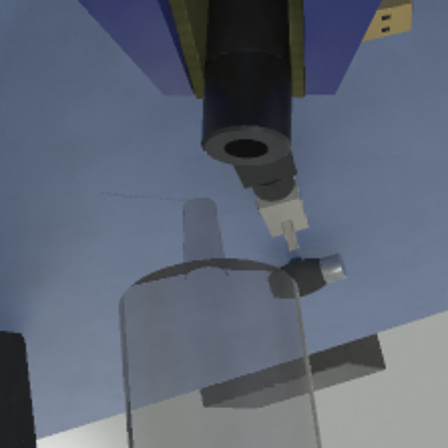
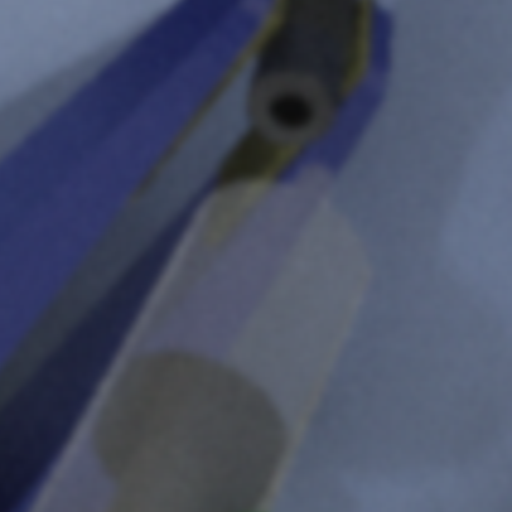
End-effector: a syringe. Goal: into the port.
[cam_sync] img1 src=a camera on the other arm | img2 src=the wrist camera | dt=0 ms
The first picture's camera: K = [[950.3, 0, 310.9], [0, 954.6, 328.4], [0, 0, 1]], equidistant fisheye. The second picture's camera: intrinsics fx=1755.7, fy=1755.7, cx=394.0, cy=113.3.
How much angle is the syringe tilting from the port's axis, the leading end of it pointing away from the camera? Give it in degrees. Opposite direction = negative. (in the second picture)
-5
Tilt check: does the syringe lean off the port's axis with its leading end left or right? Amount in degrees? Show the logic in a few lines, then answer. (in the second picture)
Leading end at (318, 176)
30 mm back along its center line: (219, 377)
If it were straight, that would be at (282, 375)
The difference has a component of 61.8 px left
At about 10.46 px/mm, that's 61.8 / 10.46 = 5.9 mm
Its rear end leans asin(5.9 / 30) = 11° that way, so its leading end points right
So: right, 11 deg
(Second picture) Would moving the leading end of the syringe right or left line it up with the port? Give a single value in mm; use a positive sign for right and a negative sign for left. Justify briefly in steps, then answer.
Leading end at (318, 176), port at (290, 111)
Gap along the axis ≈ 7.1 mm
Pushed straight in, it lands at (325, 136)
Its miss has a component of 39.1 px right
Scale that way ≈ 8.98 px/mm
Offset = 39.1 / 8.98 = 4.4 mm
So: -4.4
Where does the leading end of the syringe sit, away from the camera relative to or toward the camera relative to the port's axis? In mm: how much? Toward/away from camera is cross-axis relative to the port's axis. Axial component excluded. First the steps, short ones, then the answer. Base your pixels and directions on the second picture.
The second picture: leading end at (318, 176), port at (290, 111)
The first picture: leading end at (199, 206), port at (246, 148)
Let g be the gap along the axis, d the offset away from the second picture's camera, and s the offset to the right in the second picture
s ≈ 4.4 mm
In the second picture it looks 6.3 mm out along the axis: 0.62 g + 0.79 d - 0.01 s = 6.3
In the first picture it looks 6.5 mm out along the axis: 0.91 g - 0.37 d + 0.21 s = 6.5
Solving: g = 7.1 mm, d = 2.4 mm
So: away, 2.4 mm
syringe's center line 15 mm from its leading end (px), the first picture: (211, 329)
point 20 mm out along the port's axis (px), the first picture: (242, 320)
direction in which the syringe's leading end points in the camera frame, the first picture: [-0.14, -0.91, 0.40]
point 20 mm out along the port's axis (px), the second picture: (266, 229)
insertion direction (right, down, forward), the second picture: [0.08, -0.60, 0.79]
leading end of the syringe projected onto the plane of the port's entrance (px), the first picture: (201, 147)
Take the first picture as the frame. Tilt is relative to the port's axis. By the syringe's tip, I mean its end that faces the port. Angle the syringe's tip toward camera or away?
toward
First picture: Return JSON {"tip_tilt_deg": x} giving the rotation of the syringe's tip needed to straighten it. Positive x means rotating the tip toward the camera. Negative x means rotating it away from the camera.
{"tip_tilt_deg": 10}
